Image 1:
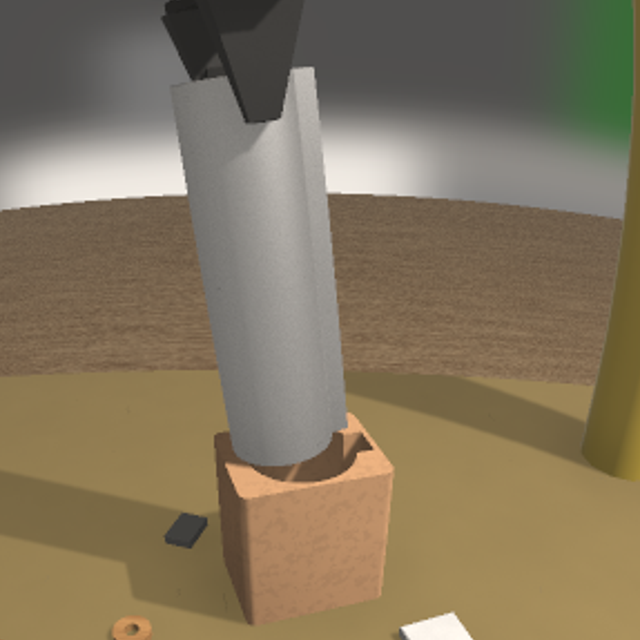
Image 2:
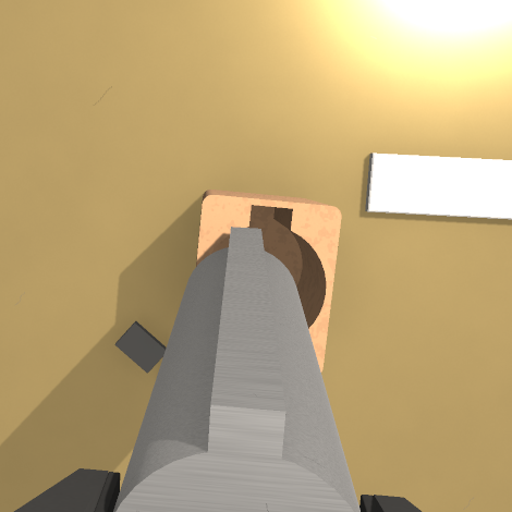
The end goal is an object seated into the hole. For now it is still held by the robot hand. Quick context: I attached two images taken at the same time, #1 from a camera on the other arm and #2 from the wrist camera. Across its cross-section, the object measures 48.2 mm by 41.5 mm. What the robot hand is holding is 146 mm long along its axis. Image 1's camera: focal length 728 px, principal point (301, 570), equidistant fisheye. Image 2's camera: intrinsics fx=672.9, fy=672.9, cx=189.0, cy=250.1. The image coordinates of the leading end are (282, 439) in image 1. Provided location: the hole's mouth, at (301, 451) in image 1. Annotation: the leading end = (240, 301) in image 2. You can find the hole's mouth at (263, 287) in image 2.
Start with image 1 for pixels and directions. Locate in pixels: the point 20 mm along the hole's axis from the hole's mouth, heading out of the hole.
(301, 409)

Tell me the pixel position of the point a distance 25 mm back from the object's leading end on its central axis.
(274, 385)

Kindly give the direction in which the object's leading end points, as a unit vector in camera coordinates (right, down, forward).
[0.10, 0.75, 0.65]

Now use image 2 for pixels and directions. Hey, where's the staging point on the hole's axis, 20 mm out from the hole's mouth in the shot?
(268, 297)

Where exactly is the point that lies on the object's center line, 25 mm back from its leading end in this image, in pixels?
(240, 323)

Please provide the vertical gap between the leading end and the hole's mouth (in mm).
2.4

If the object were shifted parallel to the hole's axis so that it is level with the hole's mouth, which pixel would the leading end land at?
(240, 300)

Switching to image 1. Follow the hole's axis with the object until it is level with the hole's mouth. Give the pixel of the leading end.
(282, 444)

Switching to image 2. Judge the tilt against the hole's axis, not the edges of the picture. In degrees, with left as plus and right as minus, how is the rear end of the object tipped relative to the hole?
+3.4°

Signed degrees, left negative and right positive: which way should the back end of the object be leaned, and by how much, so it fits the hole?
+3.4°

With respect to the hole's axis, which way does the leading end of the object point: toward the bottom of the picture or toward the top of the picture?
up

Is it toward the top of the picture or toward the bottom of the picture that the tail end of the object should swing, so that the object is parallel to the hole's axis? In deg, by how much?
5.4 deg up

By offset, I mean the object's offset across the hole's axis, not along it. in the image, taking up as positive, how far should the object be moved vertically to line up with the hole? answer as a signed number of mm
+5.0 mm

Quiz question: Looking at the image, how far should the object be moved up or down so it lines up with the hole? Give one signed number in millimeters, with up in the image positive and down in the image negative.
+5.0 mm

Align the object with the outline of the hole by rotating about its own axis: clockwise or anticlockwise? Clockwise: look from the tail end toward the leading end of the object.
clockwise

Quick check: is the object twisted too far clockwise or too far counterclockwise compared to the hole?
counterclockwise
